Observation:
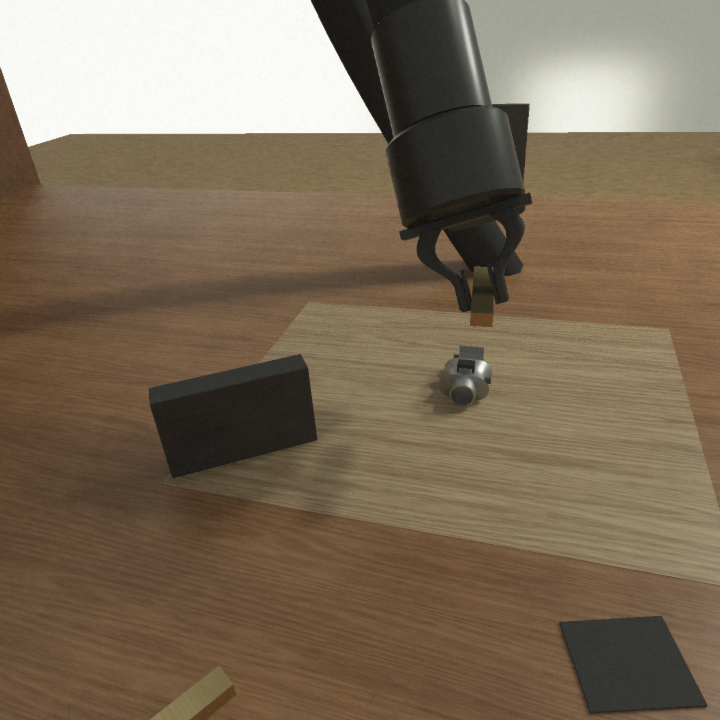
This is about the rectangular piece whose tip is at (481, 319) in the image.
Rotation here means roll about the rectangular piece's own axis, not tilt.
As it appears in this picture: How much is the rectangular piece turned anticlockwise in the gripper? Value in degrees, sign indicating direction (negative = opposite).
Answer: -18

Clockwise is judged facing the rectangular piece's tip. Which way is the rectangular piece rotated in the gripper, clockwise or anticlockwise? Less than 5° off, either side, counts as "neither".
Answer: Clockwise
